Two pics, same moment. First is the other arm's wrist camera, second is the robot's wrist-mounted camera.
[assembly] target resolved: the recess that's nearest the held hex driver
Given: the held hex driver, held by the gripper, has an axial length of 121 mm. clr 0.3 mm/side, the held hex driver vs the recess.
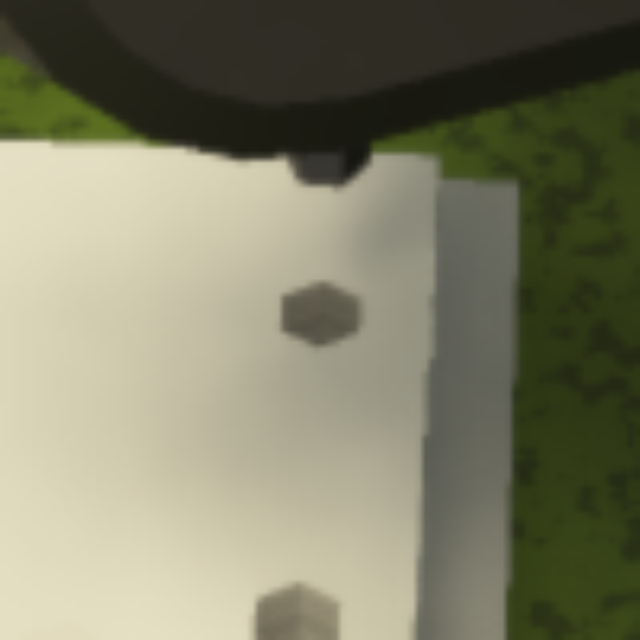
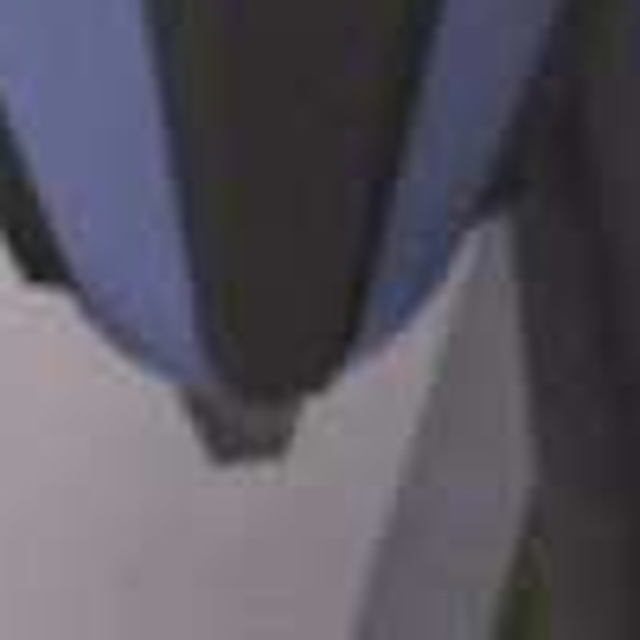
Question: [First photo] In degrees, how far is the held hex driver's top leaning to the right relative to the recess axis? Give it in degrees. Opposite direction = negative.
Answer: 0
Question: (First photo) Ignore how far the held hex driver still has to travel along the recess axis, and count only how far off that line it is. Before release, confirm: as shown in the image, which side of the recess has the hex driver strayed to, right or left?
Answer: Right
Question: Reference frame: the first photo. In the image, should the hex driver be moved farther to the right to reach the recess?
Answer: No
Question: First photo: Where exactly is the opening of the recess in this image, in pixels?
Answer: [320, 314]
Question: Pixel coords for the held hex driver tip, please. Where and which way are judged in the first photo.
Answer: [326, 162]
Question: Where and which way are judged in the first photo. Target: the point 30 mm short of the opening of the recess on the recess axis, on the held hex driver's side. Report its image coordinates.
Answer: [317, 59]
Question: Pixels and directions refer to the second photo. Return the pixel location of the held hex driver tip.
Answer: [258, 338]
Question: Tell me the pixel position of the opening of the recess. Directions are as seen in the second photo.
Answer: [246, 382]
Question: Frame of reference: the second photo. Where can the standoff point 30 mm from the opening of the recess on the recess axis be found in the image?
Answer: [246, 295]
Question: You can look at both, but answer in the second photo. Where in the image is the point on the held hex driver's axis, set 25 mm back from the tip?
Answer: [257, 254]
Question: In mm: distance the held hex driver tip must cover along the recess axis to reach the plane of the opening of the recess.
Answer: 18.4 mm
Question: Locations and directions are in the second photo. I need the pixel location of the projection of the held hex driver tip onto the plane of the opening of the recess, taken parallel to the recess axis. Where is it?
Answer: [256, 386]
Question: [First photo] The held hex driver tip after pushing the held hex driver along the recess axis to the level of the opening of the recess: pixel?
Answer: [327, 313]
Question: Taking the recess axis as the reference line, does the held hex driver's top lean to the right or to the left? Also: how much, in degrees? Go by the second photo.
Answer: 0°
